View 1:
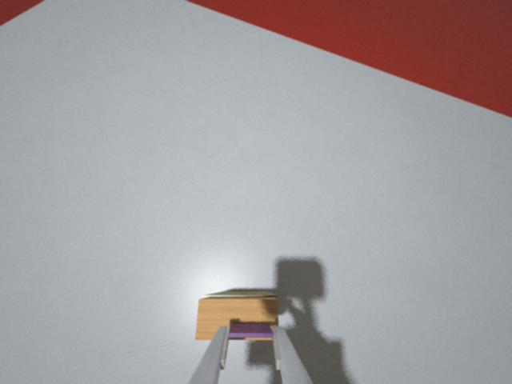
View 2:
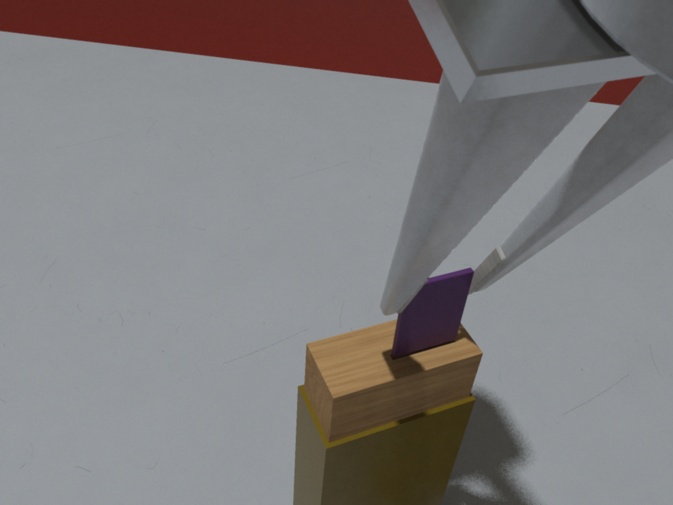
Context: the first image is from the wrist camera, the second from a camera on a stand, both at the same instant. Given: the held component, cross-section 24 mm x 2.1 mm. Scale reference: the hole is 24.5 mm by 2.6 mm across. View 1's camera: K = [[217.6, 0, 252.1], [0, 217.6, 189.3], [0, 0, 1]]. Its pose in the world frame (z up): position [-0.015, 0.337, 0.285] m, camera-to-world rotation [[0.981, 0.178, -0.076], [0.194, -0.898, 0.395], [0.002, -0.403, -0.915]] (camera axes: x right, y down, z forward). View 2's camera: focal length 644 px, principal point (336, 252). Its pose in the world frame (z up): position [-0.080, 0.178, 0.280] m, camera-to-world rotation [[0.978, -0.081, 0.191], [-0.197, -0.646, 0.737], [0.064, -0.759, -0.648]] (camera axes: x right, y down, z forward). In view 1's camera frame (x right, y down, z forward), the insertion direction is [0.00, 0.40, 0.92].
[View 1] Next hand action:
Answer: It's lined up and straight, so push it straight in.

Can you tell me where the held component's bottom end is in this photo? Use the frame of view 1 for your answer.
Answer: (251, 325)

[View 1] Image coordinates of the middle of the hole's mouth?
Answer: (251, 324)

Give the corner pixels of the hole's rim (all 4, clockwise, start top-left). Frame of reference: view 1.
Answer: (233, 322), (269, 322), (269, 326), (232, 326)

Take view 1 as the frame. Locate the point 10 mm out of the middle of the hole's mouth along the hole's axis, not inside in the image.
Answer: (251, 327)

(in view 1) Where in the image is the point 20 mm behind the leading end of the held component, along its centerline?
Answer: (250, 330)

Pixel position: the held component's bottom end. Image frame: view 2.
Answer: (424, 346)

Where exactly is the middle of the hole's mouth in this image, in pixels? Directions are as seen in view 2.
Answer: (423, 348)

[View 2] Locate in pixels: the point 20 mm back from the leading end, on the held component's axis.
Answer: (433, 304)

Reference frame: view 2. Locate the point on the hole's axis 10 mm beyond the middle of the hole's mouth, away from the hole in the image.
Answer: (427, 328)

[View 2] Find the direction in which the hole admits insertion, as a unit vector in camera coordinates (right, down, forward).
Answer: [-0.06, 0.76, 0.65]

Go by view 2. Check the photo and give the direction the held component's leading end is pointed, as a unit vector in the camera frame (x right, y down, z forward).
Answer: [-0.06, 0.76, 0.65]

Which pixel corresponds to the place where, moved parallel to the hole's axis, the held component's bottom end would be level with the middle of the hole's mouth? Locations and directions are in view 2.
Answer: (423, 348)

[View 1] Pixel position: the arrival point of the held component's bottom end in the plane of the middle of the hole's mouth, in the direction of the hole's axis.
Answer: (251, 324)
